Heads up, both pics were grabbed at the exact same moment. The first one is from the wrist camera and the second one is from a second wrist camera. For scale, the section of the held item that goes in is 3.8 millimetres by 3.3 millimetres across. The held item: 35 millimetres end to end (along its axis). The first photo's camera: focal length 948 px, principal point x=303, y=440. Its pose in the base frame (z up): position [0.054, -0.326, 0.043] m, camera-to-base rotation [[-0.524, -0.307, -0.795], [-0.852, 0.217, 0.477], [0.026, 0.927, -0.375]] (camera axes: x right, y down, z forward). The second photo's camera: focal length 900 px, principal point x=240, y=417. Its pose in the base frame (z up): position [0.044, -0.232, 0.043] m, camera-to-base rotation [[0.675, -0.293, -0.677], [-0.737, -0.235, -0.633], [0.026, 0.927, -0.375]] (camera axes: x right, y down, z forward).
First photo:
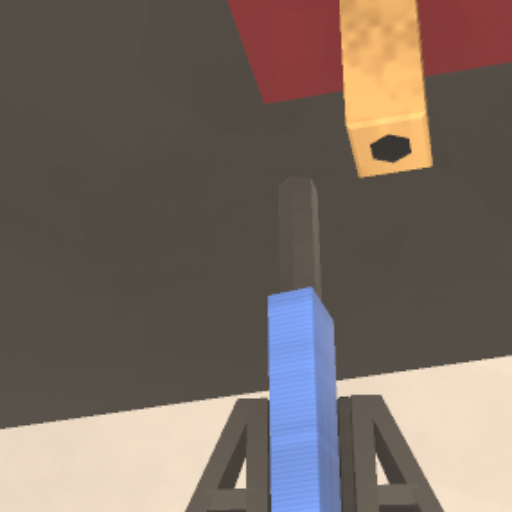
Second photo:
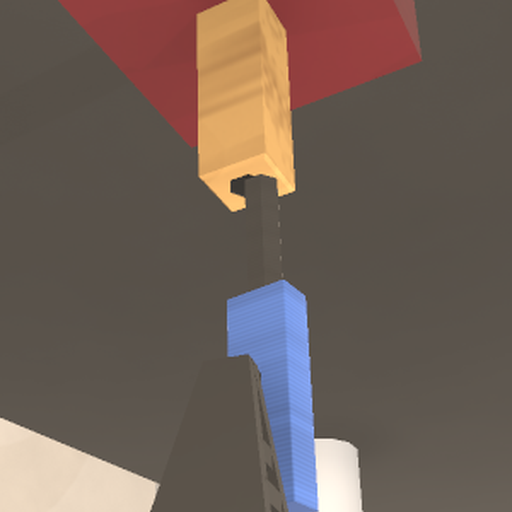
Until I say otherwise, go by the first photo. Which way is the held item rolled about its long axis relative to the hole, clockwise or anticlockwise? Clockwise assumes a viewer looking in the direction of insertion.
anticlockwise
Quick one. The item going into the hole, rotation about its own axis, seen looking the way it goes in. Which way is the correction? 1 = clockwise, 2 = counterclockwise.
1
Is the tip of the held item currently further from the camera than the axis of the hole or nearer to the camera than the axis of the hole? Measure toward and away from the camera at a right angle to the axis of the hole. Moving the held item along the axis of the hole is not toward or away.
nearer
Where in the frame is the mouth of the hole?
x=390, y=148
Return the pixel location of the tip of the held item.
x=297, y=187
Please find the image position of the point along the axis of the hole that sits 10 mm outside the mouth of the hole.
x=396, y=230
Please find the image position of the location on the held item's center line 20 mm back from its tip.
x=303, y=374
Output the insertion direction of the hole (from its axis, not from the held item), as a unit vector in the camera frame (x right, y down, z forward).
[-0.03, -0.93, 0.37]
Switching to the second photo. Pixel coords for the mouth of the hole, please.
x=247, y=186
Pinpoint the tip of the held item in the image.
x=261, y=184
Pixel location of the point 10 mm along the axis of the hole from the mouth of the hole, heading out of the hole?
x=250, y=259
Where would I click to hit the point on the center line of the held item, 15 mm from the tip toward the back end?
x=266, y=312
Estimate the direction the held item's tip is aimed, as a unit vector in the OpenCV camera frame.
[-0.03, -0.93, 0.37]
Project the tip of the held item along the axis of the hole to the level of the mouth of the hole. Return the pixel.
x=258, y=125
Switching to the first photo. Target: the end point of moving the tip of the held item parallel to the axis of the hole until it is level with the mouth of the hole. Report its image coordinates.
x=296, y=124
